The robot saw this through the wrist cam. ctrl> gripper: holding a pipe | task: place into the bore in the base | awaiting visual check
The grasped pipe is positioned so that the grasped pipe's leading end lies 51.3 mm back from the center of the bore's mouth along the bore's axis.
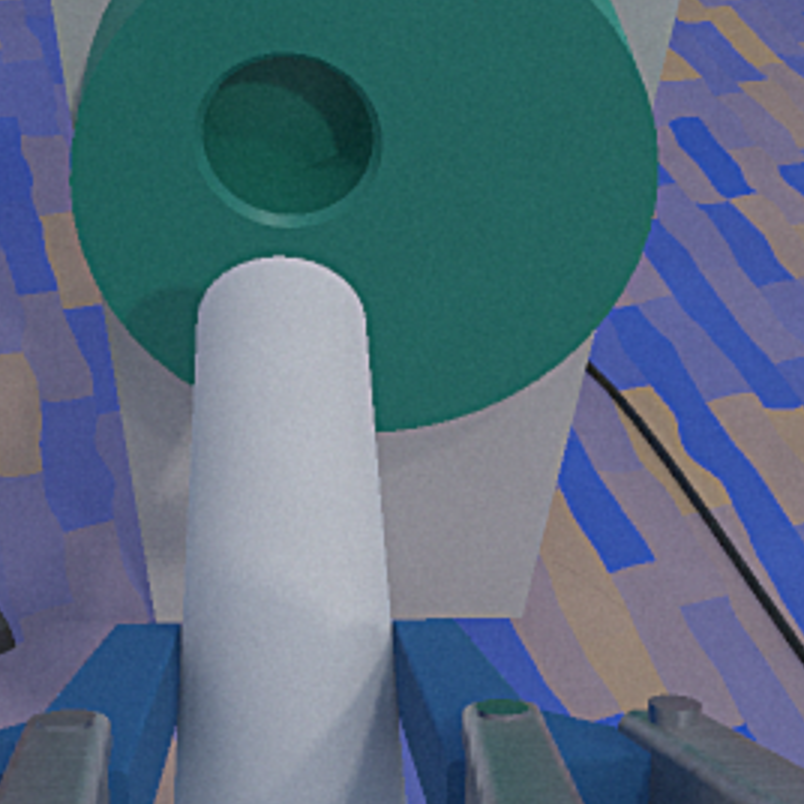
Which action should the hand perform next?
It's lined up and straight, so push it straight in.
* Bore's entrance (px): (288, 145)
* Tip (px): (282, 327)
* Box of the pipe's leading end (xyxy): [197, 257, 365, 390]
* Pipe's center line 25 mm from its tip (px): (284, 442)
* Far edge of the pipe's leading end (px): (283, 390)
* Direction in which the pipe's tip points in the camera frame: [-0.08, -0.80, 0.60]
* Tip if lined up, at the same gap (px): (293, 330)
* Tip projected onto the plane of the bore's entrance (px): (279, 143)
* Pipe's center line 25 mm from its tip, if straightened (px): (284, 442)
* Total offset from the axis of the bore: 1.7 mm
